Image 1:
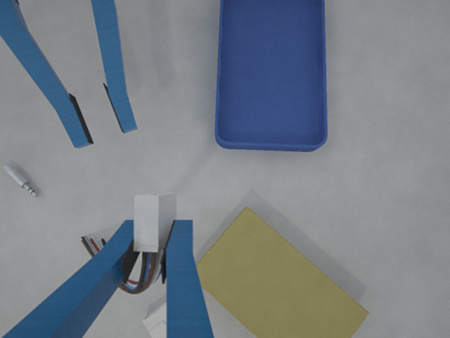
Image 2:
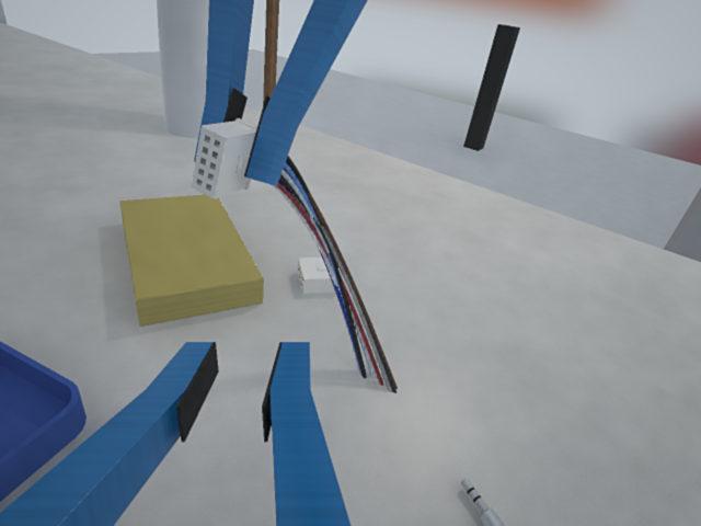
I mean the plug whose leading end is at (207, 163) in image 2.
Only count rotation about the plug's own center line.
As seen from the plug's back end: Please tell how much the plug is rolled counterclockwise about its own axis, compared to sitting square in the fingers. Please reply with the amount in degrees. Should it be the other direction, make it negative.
9

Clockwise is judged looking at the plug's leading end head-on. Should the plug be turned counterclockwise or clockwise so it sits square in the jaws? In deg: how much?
counterclockwise, 9°

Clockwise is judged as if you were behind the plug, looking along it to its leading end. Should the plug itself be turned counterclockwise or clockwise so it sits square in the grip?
clockwise
